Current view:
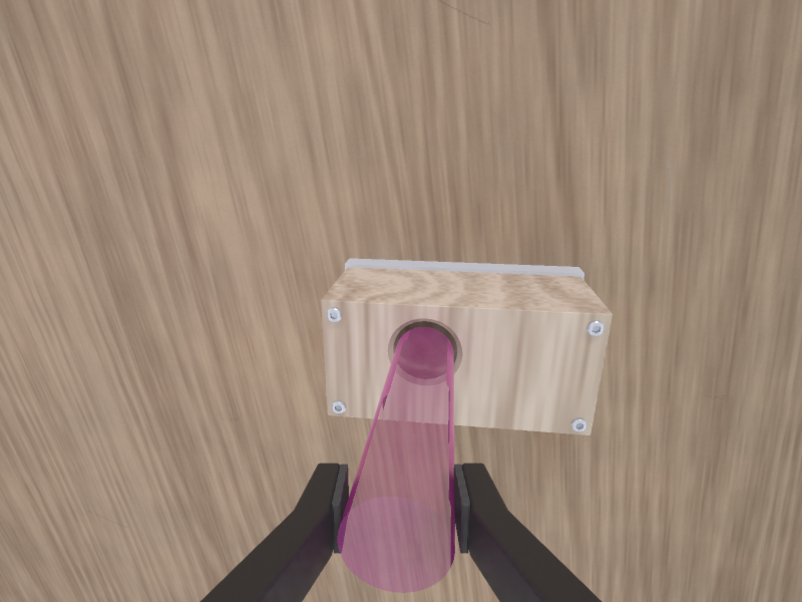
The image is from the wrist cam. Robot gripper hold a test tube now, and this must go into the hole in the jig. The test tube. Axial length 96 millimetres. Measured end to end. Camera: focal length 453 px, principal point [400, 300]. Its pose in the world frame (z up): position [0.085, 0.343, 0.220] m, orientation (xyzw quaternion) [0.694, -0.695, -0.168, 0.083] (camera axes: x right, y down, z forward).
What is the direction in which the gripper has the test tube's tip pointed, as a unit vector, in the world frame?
[-0.07, 0.01, -1.00]
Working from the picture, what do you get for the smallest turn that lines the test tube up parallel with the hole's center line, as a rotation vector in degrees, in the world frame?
[-1, -4, 0]
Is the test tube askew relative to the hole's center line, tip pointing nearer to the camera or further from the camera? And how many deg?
Further, 4°
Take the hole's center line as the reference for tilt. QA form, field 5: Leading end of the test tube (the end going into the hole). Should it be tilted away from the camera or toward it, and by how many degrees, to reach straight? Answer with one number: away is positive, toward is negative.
-4°
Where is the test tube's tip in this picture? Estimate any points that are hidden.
[424, 353]
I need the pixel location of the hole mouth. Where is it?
[424, 353]
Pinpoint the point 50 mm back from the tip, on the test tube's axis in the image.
[414, 420]
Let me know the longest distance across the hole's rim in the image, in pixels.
65 px
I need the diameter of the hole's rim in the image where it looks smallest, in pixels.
58 px
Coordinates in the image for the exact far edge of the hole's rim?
[420, 381]
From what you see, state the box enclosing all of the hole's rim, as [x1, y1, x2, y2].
[392, 323, 457, 381]
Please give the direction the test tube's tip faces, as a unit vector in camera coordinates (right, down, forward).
[0.11, -0.28, 0.95]
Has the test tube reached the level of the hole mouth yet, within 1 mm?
Yes
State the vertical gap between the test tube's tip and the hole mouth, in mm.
0.8 mm
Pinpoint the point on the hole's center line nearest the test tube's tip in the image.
[424, 354]
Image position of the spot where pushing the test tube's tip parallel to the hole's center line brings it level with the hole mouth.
[424, 352]
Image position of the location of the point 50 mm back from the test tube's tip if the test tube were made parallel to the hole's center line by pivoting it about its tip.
[412, 430]
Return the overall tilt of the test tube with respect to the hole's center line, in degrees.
4°
